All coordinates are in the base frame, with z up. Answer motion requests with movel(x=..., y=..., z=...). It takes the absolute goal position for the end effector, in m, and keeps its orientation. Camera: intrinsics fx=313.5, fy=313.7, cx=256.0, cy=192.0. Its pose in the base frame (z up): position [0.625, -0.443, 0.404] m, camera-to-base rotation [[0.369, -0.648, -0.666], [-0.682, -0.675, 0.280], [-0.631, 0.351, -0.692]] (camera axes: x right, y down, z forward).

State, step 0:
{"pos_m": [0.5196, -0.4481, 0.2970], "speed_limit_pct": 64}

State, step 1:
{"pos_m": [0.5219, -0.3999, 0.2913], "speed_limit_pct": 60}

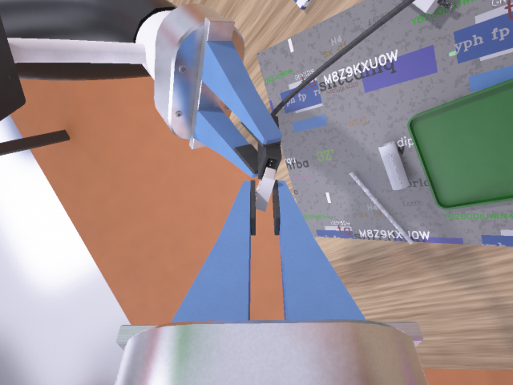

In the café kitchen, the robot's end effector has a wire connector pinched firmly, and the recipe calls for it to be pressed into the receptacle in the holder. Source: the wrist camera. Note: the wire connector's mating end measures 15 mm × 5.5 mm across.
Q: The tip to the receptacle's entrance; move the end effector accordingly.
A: movel(x=0.5221, y=-0.3939, z=0.2825)
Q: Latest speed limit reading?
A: 60%
